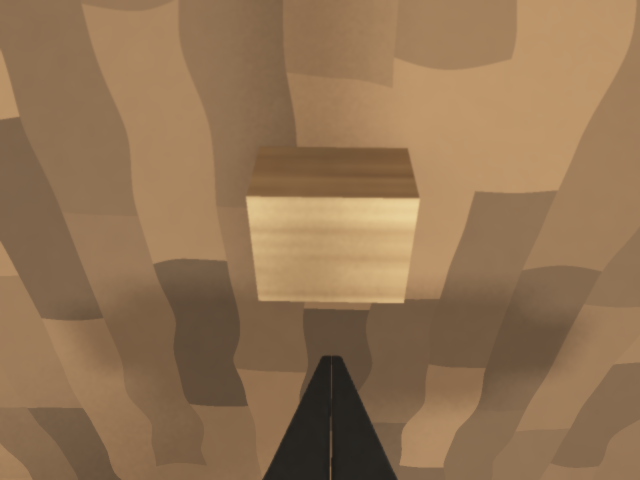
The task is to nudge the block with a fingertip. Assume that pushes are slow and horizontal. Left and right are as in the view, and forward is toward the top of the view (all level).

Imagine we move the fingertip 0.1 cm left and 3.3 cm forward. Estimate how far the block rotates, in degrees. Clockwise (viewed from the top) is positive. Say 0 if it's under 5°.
0
